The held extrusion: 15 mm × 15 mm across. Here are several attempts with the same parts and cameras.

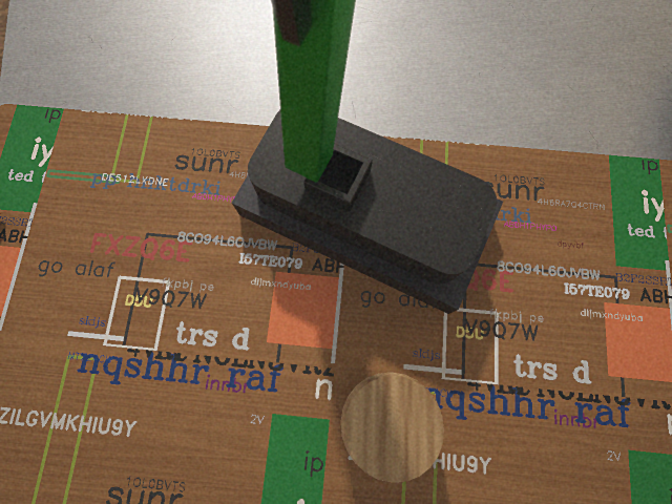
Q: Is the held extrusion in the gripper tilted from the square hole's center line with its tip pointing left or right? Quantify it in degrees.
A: 5 degrees left

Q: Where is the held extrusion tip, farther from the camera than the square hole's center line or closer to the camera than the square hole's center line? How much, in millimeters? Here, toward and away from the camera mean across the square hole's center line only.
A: 5 mm farther

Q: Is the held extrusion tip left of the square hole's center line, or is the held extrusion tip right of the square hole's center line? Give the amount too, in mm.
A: 12 mm left
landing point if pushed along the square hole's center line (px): [309, 161]

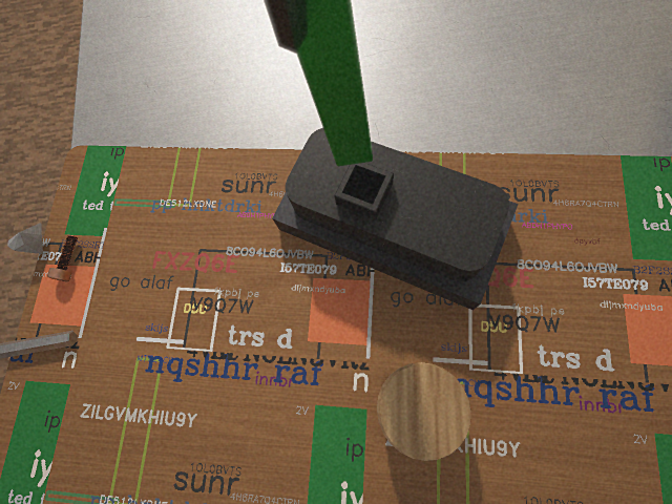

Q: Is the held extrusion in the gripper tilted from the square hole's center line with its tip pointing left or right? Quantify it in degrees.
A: 3 degrees right

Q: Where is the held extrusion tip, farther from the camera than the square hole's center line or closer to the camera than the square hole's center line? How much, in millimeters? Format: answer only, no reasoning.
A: 4 mm farther

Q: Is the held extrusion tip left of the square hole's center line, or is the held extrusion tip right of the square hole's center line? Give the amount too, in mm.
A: 3 mm left

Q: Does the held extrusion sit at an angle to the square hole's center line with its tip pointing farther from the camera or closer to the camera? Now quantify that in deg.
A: 5 degrees farther
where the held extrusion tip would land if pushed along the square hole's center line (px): [356, 177]

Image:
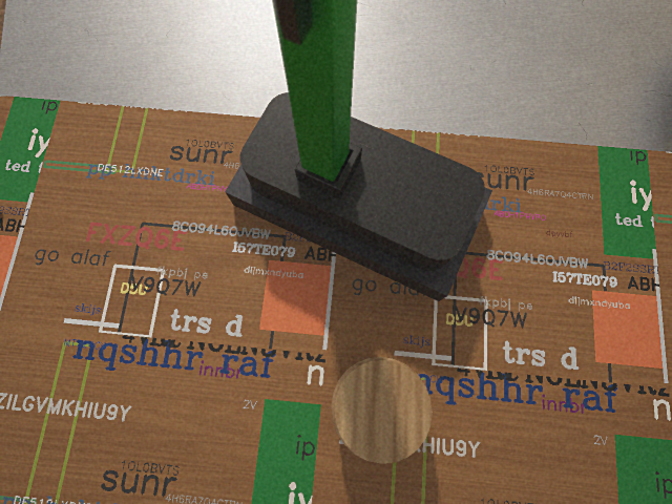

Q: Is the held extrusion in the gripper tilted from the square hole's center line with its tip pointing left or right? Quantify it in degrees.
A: 0 degrees

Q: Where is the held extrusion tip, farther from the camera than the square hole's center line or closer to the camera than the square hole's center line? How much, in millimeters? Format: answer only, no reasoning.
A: 2 mm closer

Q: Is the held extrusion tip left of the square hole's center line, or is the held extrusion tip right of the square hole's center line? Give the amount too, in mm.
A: 1 mm left

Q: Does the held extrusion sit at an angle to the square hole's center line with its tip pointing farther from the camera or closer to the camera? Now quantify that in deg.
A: 0 degrees
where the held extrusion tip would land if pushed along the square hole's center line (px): [325, 162]

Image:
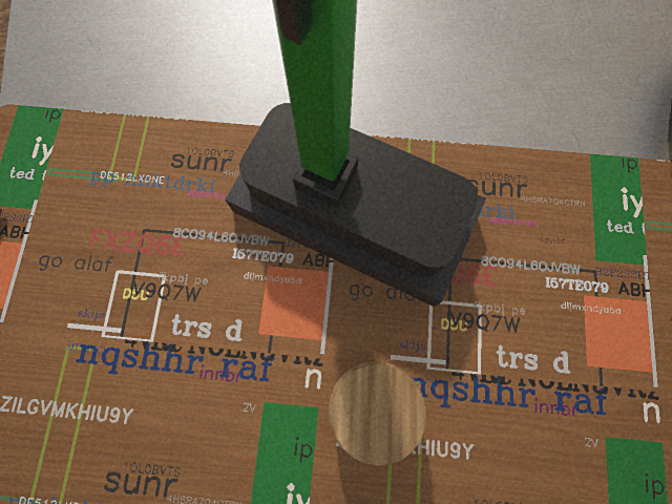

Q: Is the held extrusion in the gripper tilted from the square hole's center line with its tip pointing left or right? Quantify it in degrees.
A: 0 degrees

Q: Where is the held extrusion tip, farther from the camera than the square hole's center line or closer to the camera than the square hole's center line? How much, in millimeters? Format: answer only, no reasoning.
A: 0 mm

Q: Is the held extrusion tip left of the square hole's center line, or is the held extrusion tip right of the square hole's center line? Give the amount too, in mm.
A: 0 mm

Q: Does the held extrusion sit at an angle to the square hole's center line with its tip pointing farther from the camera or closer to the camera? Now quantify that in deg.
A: 0 degrees
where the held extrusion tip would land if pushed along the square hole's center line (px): [325, 168]

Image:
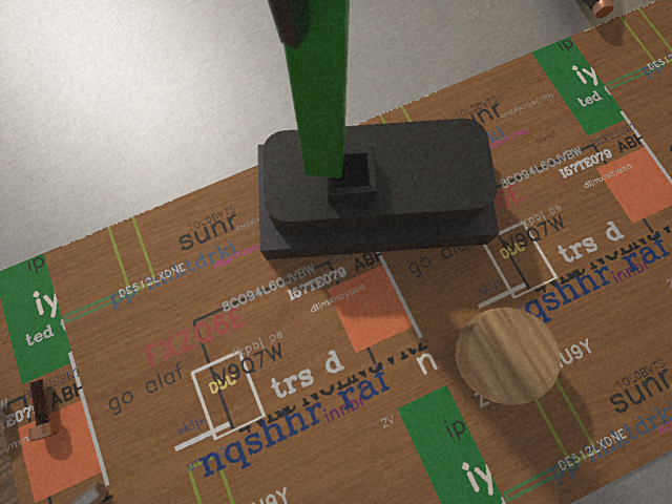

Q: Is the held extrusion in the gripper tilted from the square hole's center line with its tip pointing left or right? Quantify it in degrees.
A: 1 degree left

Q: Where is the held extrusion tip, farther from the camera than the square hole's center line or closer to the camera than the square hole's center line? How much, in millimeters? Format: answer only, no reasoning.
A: 0 mm

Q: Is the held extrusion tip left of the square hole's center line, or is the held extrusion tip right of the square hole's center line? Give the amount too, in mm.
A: 11 mm left

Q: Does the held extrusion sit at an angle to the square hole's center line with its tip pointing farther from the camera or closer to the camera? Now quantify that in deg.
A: 1 degree farther
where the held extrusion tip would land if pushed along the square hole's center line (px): [325, 170]

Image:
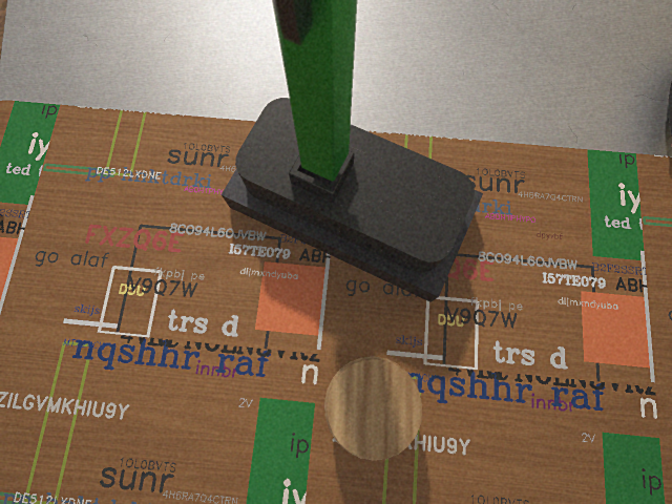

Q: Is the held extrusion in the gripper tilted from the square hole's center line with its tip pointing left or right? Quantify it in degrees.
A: 0 degrees

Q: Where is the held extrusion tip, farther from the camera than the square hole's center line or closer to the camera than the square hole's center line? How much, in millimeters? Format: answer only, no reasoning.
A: 2 mm closer

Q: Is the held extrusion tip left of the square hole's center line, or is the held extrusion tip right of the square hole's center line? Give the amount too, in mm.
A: 2 mm right

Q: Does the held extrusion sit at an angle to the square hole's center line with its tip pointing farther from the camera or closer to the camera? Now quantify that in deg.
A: 0 degrees
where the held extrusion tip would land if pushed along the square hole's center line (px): [325, 167]

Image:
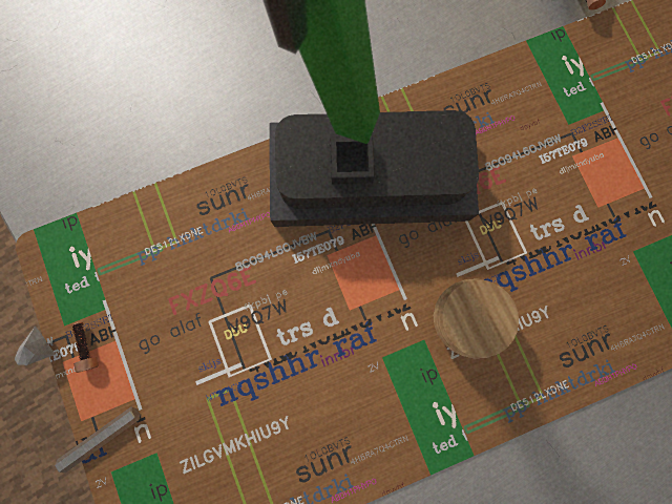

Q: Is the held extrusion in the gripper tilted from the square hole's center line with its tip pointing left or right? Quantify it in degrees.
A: 9 degrees right

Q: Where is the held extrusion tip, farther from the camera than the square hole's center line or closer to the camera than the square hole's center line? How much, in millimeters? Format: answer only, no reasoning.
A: 2 mm farther

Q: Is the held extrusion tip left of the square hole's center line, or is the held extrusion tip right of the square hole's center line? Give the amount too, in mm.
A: 0 mm

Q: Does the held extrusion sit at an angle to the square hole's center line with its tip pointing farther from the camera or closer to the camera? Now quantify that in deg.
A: 5 degrees farther
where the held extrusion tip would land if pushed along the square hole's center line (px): [353, 153]

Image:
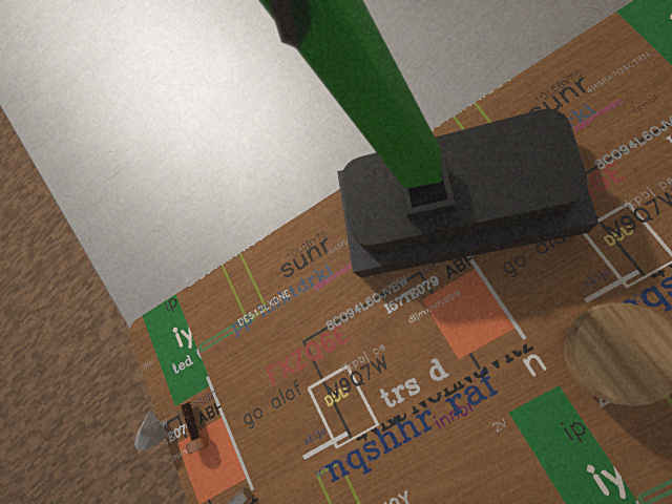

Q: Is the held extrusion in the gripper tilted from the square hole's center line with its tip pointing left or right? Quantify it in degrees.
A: 11 degrees right

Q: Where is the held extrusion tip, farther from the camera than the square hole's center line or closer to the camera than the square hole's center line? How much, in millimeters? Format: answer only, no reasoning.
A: 2 mm closer

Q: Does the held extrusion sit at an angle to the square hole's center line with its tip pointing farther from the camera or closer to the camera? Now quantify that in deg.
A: 9 degrees closer
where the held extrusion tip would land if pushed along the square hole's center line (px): [427, 191]
